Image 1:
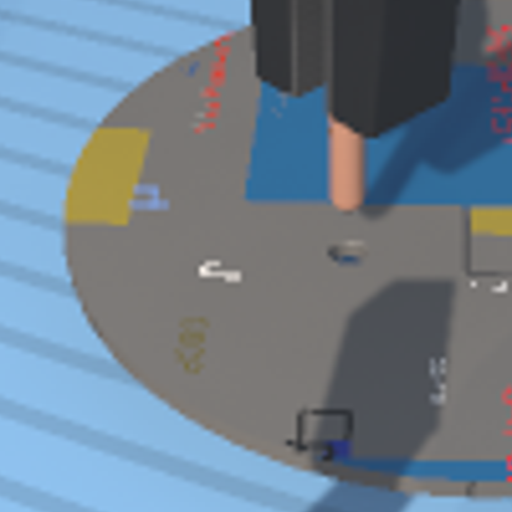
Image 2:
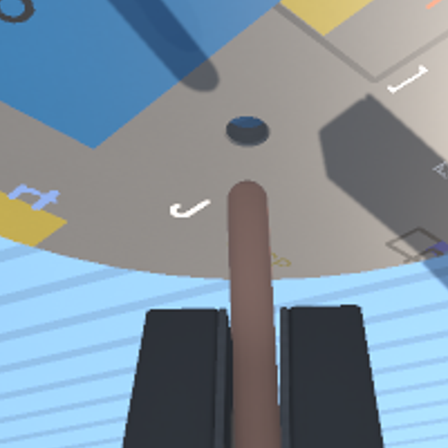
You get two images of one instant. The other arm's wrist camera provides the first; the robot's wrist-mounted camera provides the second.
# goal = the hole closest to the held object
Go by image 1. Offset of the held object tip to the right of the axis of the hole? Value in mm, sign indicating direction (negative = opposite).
0
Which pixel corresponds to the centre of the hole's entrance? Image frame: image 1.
(348, 251)
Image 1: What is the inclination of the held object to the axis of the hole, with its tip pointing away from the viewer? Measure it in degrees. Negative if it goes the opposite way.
4
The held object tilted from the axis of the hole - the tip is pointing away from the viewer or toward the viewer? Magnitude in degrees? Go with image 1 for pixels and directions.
4° away
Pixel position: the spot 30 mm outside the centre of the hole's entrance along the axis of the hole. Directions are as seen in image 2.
(245, 341)
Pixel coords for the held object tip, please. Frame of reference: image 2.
(246, 184)
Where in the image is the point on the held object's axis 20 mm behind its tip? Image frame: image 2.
(253, 330)
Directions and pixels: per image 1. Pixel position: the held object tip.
(348, 207)
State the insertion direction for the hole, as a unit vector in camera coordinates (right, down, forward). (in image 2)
[-0.02, -0.88, 0.48]
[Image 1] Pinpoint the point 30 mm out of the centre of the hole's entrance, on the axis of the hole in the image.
(348, 79)
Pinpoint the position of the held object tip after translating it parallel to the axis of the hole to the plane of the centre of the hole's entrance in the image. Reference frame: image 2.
(246, 132)
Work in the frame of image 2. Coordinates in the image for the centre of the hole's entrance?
(246, 131)
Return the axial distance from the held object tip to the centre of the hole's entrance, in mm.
8
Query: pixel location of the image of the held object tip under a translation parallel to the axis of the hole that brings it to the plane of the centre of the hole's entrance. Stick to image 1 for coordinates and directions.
(347, 252)
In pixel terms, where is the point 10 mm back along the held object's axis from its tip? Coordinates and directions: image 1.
(347, 152)
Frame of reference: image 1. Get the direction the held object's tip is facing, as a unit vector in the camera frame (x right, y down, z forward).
[0.04, 0.82, 0.57]
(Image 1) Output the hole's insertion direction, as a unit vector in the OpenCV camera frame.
[0.03, 0.85, 0.52]
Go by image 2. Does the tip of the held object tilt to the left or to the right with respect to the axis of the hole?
Left
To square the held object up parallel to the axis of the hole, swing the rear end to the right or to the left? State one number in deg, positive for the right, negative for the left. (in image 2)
-2
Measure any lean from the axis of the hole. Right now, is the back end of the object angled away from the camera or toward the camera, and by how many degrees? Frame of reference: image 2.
Away from the camera, 3 degrees
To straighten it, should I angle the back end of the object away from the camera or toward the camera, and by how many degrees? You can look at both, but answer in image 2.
Toward the camera, 3 degrees
